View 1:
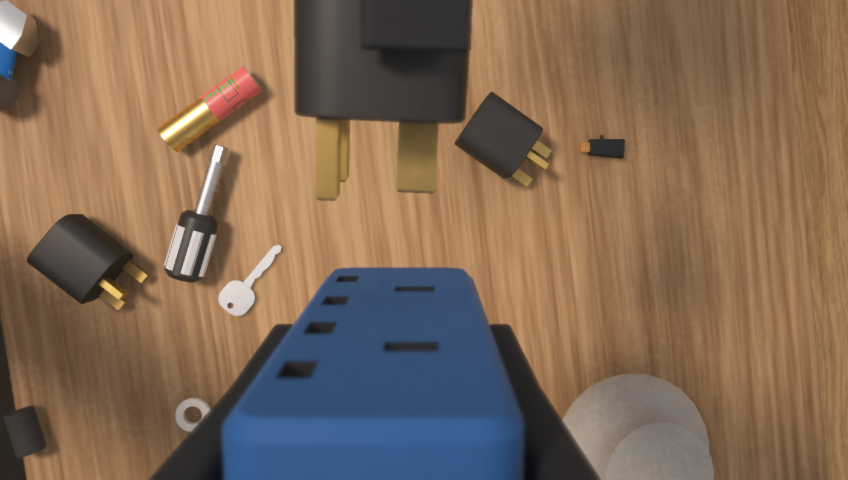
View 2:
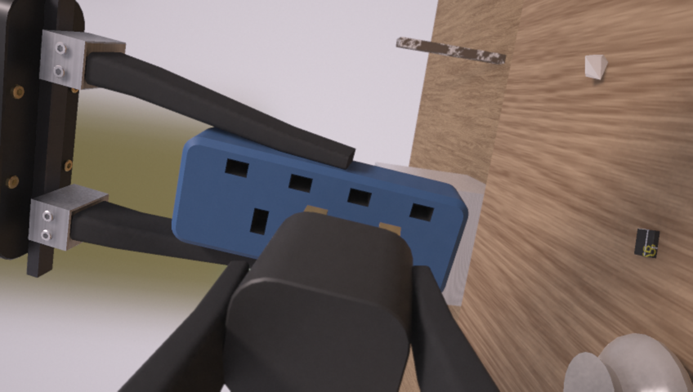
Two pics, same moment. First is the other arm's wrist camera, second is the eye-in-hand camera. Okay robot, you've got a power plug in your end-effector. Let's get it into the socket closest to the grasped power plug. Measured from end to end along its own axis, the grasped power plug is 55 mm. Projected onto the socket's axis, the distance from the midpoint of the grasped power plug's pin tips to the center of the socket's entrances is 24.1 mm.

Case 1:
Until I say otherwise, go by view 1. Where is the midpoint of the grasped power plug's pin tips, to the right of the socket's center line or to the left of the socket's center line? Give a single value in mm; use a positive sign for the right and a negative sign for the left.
-0.4
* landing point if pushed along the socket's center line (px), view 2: (348, 222)
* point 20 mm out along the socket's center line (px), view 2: (386, 252)
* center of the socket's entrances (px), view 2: (383, 230)
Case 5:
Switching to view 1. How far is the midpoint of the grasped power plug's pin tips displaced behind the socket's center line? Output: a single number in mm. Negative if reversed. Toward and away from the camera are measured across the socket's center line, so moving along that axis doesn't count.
-12.5
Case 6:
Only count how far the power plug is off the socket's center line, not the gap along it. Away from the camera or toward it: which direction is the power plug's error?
Toward the camera.
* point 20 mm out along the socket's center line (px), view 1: (381, 203)
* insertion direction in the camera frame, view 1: [0.00, 0.99, 0.15]
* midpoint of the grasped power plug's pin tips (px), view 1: (379, 189)
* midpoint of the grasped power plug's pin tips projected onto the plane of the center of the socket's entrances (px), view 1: (380, 302)
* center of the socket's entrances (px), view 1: (382, 288)
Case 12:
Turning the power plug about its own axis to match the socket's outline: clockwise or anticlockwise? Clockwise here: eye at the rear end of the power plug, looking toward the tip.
clockwise
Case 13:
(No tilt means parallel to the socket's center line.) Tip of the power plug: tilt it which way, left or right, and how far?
2° to the right
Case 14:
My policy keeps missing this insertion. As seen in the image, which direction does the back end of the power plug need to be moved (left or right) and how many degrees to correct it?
Left, 2 degrees
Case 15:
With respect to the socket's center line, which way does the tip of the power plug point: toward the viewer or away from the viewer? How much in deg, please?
away, 6 deg
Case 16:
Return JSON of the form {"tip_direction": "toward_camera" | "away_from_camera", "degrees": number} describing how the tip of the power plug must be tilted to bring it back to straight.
{"tip_direction": "toward_camera", "degrees": 6}
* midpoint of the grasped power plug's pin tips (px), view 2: (346, 250)
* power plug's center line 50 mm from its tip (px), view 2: (316, 345)
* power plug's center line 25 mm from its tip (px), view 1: (383, 66)
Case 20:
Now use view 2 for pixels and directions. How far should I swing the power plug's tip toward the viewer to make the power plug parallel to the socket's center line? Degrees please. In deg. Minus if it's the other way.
-1
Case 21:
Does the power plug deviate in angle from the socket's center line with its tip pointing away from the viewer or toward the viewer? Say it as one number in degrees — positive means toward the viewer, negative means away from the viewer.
1
